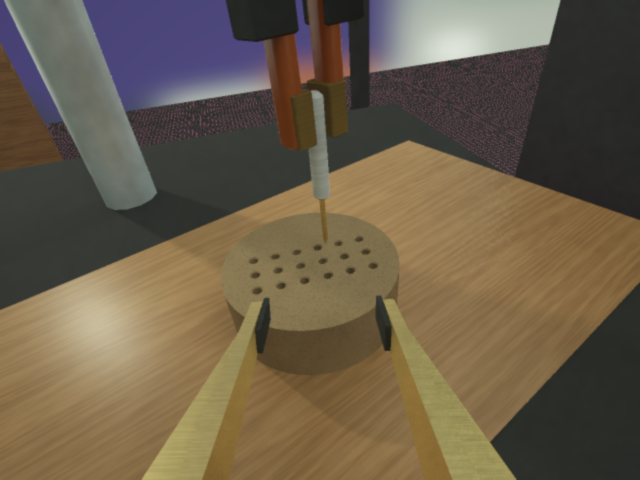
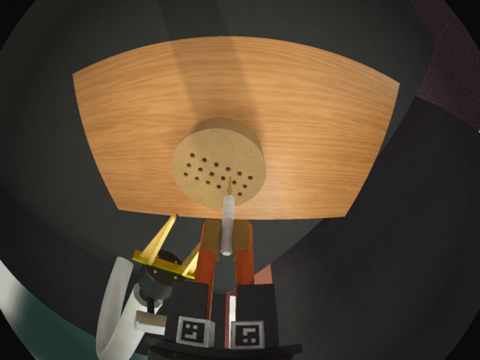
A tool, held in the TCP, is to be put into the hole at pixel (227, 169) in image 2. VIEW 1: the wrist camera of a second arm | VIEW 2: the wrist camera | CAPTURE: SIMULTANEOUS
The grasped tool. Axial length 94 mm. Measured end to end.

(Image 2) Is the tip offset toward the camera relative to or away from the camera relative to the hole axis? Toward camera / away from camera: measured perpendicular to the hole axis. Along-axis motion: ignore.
Away

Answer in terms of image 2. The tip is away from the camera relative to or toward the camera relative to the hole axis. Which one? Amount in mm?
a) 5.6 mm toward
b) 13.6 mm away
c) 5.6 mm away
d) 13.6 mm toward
c

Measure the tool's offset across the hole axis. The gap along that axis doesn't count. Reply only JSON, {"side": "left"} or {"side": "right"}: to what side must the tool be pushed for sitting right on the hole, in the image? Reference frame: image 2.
{"side": "left"}
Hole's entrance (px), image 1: (317, 247)
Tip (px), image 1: (326, 244)
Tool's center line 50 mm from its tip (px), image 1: (319, 173)
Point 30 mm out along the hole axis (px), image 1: (313, 208)
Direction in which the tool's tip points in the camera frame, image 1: [0.08, 0.80, 0.60]
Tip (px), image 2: (230, 175)
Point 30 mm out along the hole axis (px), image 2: (226, 186)
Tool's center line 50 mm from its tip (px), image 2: (228, 209)
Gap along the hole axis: 4.1 mm
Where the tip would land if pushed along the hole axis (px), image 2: (230, 173)
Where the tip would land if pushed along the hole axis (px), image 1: (326, 249)

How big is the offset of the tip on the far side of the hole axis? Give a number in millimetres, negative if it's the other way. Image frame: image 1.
-3.2

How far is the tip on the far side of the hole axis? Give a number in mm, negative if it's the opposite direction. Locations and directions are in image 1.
-3.2
